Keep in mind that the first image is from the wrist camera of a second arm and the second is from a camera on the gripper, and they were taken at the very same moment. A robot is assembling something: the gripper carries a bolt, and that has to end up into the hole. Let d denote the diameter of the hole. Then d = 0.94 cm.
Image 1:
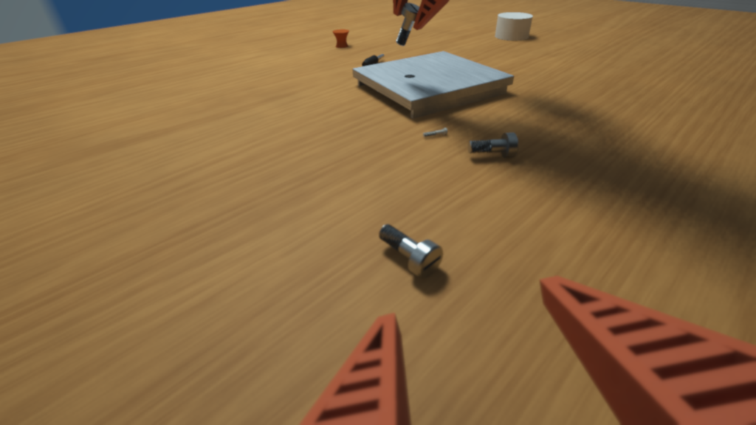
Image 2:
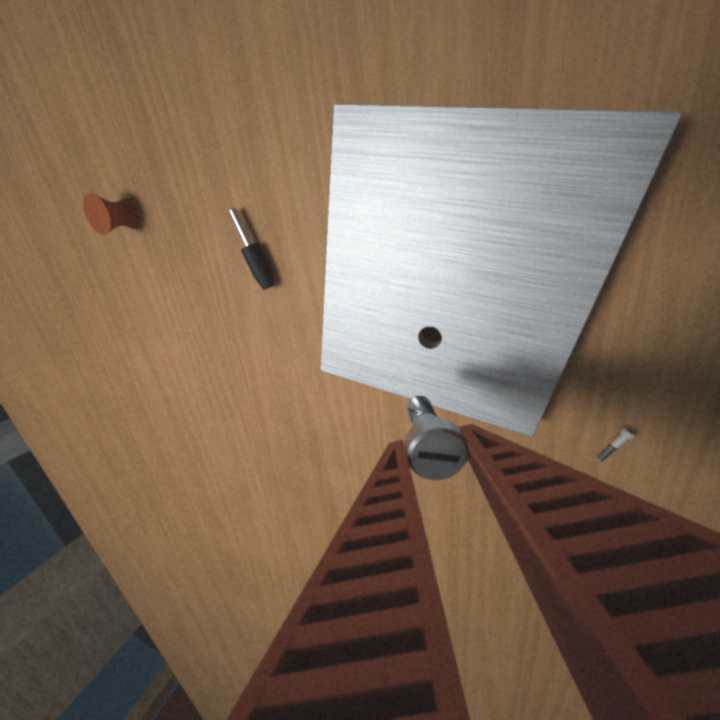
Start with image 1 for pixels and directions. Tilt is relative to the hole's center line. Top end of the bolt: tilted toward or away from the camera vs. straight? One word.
toward

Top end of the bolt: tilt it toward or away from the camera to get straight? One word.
away

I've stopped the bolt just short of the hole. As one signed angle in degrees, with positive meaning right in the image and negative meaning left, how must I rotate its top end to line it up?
-20°

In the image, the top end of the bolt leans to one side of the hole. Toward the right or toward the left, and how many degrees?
Toward the right, 20°

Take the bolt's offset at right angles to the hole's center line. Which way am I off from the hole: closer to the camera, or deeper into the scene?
Closer to the camera.

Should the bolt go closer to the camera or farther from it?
Farther

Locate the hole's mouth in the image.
[409, 76]

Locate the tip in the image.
[400, 43]

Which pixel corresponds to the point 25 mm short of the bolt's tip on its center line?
[412, 11]

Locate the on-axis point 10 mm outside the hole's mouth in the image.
[409, 64]

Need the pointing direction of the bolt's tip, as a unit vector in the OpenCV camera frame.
[-0.31, 0.60, 0.74]

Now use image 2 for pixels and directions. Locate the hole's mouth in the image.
[429, 337]

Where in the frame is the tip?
[418, 405]

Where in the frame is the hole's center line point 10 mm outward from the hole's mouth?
[424, 347]

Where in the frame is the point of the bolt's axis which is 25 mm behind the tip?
[436, 450]

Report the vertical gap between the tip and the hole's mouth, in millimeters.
28.7 mm

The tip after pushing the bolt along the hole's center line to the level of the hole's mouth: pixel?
[435, 369]

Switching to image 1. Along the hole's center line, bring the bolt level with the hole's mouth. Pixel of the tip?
[400, 80]
